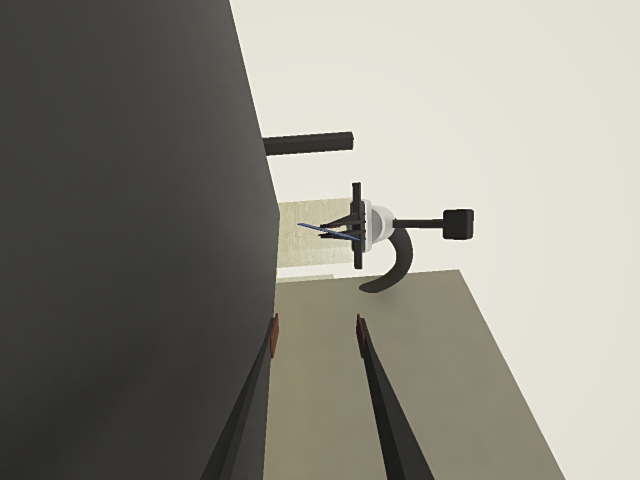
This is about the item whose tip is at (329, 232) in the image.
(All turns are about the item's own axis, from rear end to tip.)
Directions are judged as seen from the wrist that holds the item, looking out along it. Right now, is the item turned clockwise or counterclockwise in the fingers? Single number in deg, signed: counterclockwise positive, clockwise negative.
17

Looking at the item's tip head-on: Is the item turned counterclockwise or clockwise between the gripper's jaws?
clockwise

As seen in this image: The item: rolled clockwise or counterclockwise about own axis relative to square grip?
clockwise
